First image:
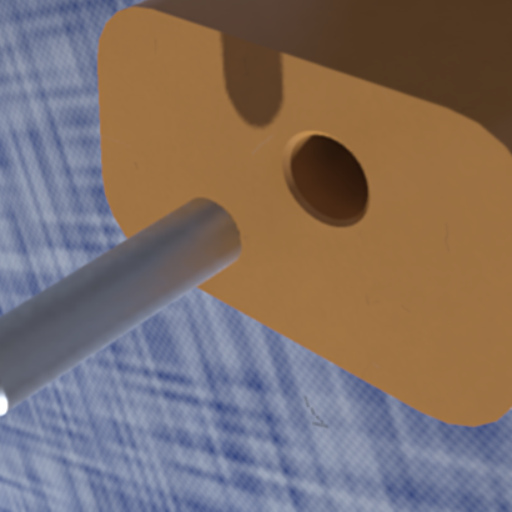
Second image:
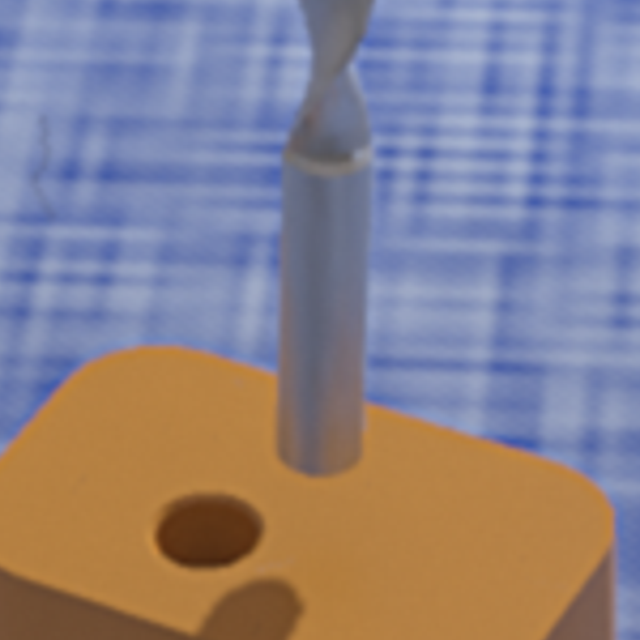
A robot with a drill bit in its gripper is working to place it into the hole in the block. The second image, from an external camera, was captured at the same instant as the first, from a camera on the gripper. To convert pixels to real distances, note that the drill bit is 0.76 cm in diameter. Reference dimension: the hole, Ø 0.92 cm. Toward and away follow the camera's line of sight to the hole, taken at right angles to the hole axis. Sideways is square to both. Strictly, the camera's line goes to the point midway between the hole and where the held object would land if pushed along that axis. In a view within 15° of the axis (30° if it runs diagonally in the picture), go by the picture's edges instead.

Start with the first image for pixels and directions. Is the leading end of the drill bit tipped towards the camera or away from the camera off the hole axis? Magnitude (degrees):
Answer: 4° towards
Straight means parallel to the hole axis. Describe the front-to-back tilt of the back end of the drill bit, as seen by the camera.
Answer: Leaning away from the camera
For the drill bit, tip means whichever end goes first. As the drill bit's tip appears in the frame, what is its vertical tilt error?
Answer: Tip tilted up
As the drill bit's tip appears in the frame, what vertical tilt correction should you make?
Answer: Tip tilted down
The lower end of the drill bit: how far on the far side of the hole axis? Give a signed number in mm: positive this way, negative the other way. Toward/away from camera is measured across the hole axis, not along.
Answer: 10.1
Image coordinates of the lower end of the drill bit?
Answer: [218, 227]
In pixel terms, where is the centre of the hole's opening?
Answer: [324, 179]
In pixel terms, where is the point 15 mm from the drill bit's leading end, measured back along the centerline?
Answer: [113, 293]
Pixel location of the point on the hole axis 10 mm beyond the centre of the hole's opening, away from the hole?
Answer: [259, 217]
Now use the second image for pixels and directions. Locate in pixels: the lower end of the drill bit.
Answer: [318, 456]
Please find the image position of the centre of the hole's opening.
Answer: [206, 530]
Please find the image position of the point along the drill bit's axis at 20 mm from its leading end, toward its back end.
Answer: [324, 267]
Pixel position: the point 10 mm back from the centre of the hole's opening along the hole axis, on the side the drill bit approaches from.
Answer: [201, 442]
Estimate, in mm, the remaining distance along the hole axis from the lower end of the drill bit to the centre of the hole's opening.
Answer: 6.6 mm
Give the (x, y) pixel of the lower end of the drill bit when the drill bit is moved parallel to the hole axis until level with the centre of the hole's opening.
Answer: [321, 515]
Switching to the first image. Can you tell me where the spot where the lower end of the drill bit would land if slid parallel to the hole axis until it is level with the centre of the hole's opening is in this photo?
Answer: [259, 203]
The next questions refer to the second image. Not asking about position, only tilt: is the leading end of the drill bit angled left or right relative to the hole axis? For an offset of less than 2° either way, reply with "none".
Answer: Left
